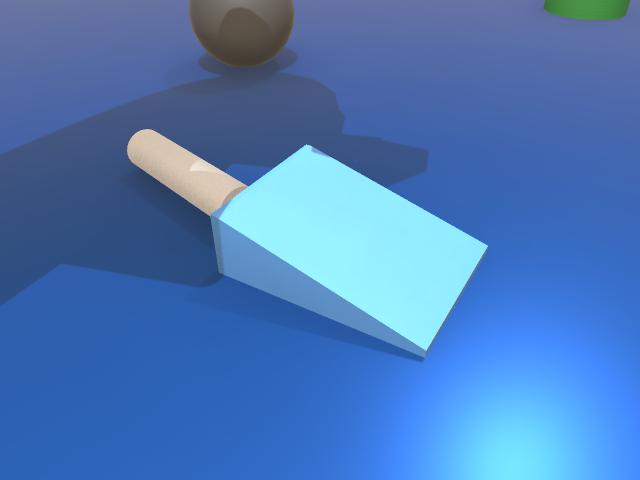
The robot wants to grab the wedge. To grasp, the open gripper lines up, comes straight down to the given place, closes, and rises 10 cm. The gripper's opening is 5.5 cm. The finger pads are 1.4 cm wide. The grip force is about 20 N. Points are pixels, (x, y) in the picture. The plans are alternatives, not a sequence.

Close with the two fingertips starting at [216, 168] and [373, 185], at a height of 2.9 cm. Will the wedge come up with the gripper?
No

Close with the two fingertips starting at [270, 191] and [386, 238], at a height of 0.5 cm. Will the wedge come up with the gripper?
No.
